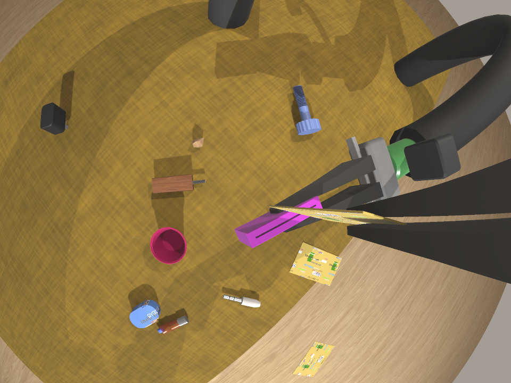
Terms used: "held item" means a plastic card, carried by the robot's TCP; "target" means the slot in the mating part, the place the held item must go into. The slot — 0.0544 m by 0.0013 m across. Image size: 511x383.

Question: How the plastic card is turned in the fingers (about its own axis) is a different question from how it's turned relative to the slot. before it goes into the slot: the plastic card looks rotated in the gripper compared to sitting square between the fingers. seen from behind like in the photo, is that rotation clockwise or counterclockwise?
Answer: clockwise
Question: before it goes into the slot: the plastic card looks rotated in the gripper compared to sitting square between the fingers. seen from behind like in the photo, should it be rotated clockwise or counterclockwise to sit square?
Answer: counterclockwise
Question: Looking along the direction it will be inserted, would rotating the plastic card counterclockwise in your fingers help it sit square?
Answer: Yes
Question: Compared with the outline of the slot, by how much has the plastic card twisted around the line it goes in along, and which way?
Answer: Clockwise, 37°.
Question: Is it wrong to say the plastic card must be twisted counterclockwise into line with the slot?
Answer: No
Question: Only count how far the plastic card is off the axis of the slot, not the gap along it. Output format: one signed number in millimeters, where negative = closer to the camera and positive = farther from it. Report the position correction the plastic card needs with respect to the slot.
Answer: -6
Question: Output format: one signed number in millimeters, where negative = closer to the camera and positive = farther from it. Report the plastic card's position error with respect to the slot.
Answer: 6
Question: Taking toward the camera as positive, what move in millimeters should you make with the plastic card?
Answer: 6 mm
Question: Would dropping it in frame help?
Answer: Yes
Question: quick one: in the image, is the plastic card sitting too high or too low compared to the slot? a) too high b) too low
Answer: a
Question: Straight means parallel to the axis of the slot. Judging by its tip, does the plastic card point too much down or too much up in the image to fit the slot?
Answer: up
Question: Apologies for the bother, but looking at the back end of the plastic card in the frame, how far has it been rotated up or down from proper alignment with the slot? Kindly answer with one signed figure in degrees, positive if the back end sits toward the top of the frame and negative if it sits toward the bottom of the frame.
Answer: -2°
